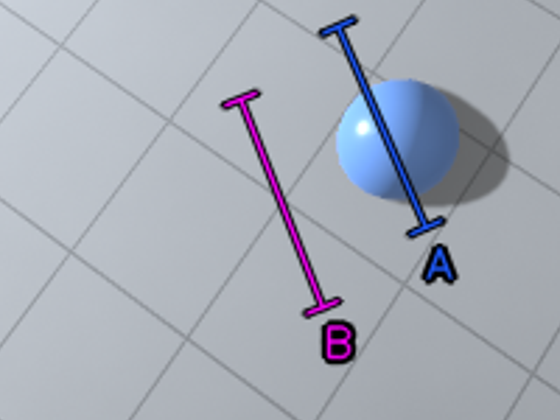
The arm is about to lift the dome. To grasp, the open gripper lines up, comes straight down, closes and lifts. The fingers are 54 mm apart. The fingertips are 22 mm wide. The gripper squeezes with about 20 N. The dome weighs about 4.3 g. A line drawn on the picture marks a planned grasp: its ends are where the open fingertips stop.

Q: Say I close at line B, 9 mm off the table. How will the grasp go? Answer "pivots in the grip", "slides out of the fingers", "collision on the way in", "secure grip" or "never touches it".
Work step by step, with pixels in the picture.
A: Open fingertips: [240, 99] and [322, 307]
Way in: clear.
Between the pads: nothing. They close 6 mm to the side of it.
Answer: never touches it
